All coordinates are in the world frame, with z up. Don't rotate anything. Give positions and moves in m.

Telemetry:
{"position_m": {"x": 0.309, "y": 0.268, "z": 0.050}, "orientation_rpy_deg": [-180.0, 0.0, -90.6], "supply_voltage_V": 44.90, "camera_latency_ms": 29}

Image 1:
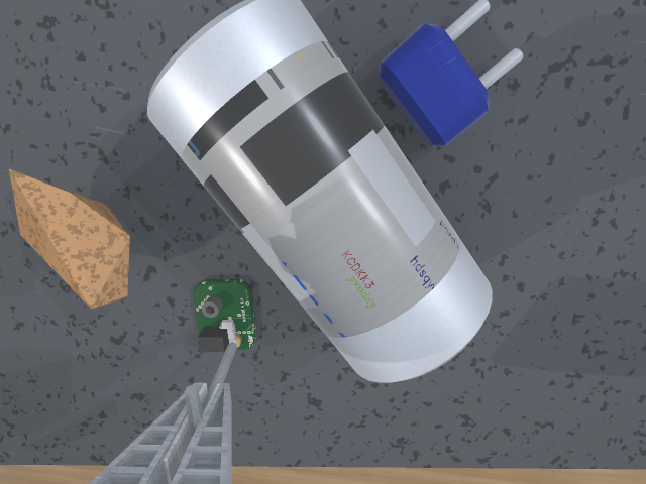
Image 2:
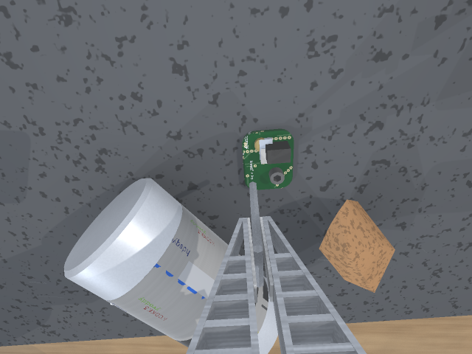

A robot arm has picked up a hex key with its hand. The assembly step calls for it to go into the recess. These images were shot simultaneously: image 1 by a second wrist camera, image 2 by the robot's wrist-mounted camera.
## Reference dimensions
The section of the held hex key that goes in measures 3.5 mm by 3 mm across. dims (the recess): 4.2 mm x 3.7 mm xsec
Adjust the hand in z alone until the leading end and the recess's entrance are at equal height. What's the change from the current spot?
{"x": 0.000, "y": 0.000, "z": -0.015}
